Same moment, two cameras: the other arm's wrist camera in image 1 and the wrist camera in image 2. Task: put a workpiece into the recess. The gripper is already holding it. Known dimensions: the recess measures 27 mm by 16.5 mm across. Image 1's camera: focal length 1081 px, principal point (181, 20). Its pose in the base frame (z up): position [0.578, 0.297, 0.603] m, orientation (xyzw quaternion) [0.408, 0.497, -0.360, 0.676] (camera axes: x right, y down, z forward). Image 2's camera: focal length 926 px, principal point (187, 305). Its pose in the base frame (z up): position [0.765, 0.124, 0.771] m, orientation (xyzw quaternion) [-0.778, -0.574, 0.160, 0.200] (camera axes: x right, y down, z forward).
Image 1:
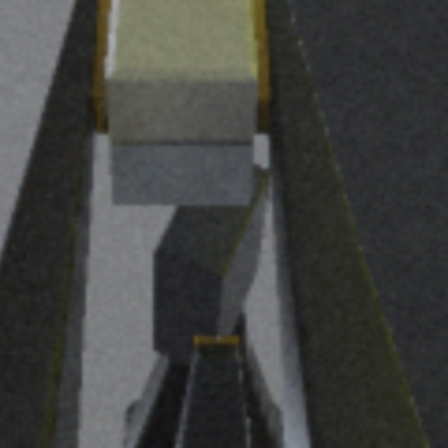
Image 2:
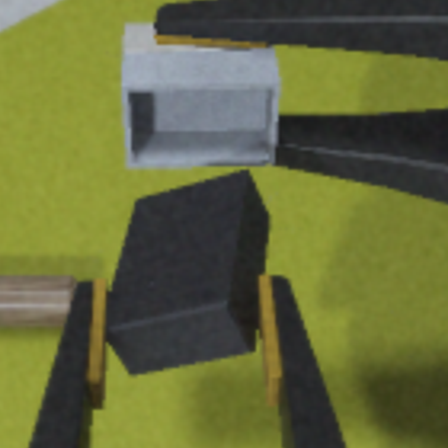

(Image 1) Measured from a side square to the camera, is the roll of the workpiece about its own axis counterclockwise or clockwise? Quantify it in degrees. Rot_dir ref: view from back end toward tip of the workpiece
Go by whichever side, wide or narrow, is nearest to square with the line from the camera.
18° counterclockwise
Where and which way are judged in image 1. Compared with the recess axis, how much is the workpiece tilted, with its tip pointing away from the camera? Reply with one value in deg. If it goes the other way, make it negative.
-9
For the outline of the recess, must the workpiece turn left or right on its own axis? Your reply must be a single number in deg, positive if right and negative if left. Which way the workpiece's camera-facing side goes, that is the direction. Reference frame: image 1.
23
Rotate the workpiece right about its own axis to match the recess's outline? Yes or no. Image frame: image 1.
yes
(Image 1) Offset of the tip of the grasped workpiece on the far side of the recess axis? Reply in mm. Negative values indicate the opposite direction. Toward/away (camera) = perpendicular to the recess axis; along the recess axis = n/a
0.1
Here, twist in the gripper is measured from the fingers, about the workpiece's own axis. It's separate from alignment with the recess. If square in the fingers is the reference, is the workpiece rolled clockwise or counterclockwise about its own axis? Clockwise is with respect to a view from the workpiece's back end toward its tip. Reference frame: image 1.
counterclockwise
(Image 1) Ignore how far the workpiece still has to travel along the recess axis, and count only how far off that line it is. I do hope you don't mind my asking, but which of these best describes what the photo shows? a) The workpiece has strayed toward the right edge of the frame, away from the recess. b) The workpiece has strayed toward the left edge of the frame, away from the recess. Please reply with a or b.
a
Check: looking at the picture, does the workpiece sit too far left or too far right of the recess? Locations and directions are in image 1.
Too far right
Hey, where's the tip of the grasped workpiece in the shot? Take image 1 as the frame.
(214, 208)
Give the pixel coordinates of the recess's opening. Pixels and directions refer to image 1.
(181, 129)
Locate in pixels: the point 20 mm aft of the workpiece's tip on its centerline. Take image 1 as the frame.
(209, 271)
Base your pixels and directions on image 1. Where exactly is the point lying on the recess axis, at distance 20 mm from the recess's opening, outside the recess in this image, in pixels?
(181, 218)
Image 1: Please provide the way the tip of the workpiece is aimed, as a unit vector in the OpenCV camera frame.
[0.02, -0.67, -0.74]
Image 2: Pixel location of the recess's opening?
(200, 127)
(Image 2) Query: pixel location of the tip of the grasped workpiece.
(203, 206)
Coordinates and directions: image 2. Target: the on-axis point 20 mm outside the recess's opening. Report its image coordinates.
(204, 192)
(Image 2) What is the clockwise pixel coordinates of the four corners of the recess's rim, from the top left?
(127, 91), (273, 88), (268, 160), (132, 163)
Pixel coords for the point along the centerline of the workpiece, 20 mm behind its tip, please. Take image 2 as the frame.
(188, 280)
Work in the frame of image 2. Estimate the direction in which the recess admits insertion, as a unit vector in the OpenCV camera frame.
[-0.02, -0.71, 0.70]
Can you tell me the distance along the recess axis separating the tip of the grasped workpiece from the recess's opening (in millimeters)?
17.6
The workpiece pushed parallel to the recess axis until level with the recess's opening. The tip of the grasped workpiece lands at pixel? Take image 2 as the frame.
(200, 149)
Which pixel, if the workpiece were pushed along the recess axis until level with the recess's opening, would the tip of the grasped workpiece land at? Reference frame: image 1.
(216, 129)
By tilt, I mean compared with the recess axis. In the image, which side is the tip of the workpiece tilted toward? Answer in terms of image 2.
Right
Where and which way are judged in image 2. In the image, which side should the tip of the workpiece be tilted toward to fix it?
Left
